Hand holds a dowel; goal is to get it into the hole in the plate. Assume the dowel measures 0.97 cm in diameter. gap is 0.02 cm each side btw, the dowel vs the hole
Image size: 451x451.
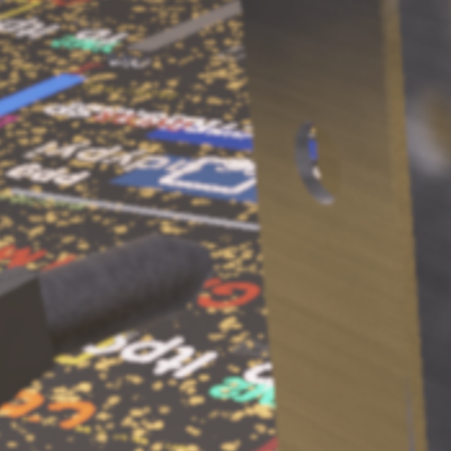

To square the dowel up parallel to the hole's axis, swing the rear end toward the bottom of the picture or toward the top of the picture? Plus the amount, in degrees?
Up, 3 degrees
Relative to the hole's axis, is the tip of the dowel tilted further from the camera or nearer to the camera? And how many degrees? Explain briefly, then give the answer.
Tip at [204, 260]
20 mm back along its center line: [62, 310]
If it were straight, that would be at [50, 304]
The difference has a component of 9.3 px nearer to the camera
At about 3.77 px/mm, that's 9.3 / 3.77 = 2.5 mm
Its rear end leans asin(2.5 / 20) = 7° that way, so its tip points further from the camera
Final answer: Further, 7 degrees
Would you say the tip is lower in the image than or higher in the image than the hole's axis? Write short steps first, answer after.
Tip at [204, 260], hole at [317, 162]
Gap along the axis ≈ 20.7 mm
Pushed straight in, it lands at [353, 218]
Its miss has a component of 63.0 px toward the bottom of the picture
Scale that way ≈ 8.37 px/mm
Offset = 63.0 / 8.37 = 7.5 mm
Final answer: Lower
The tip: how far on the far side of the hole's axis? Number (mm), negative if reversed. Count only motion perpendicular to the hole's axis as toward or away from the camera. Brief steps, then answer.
Tip at [204, 260], hole at [317, 162]
Gap along the axis ≈ 20.7 mm
Pushed straight in, it lands at [353, 218]
Its miss has a component of 19.3 px nearer to the camera
Scale that way ≈ 4.28 px/mm
Offset = 19.3 / 4.28 = 4.5 mm
Final answer: -4.5
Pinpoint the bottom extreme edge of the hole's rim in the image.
[329, 202]
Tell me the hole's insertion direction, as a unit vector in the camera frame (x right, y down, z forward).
[0.81, -0.25, 0.53]
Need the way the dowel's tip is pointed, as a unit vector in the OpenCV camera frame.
[0.72, -0.28, 0.63]
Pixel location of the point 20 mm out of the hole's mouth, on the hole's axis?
[174, 201]
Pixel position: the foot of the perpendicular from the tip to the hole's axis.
[169, 202]
